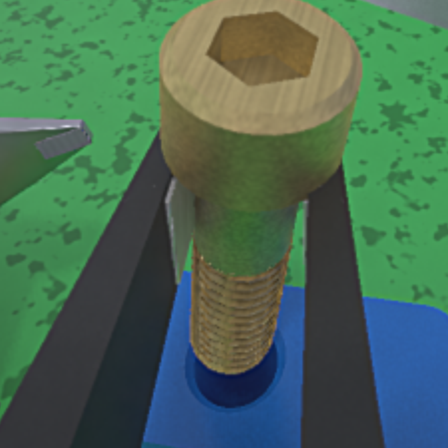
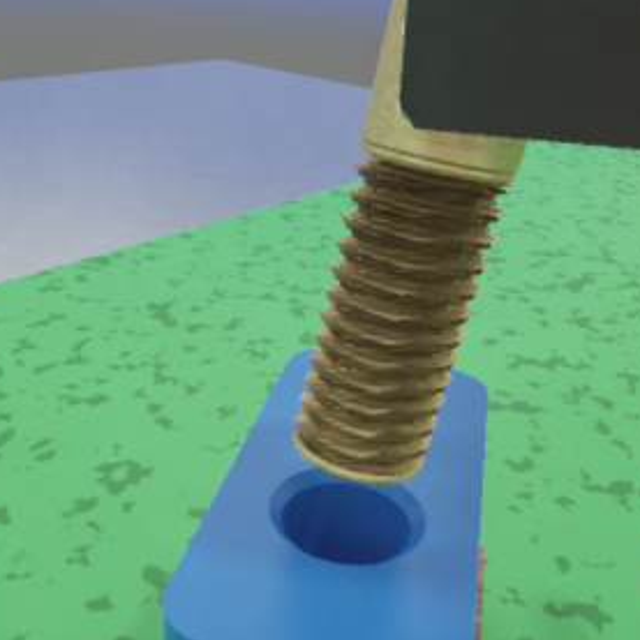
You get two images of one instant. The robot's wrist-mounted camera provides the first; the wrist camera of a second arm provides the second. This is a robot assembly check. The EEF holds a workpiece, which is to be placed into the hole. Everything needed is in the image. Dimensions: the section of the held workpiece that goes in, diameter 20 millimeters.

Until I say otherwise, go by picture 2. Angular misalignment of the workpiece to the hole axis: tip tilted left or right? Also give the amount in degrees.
Left, 6°
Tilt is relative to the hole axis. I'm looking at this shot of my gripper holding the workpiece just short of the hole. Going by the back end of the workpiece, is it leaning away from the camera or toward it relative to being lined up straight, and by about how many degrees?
Away from the camera, 8°
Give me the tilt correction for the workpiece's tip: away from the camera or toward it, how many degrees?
Away from the camera, 8°
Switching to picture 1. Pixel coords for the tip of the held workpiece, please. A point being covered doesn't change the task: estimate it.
(232, 330)
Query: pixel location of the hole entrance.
(235, 357)
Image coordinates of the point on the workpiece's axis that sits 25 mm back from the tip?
(239, 273)
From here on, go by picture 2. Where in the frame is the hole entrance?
(347, 511)
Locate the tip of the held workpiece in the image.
(355, 454)
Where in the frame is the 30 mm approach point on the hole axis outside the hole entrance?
(373, 335)
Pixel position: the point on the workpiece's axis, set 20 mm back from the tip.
(391, 324)
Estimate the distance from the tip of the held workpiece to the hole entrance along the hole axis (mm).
10.9 mm
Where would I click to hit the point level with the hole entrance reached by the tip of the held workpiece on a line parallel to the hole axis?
(347, 511)
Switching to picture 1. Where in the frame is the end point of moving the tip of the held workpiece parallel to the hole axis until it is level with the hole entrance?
(235, 357)
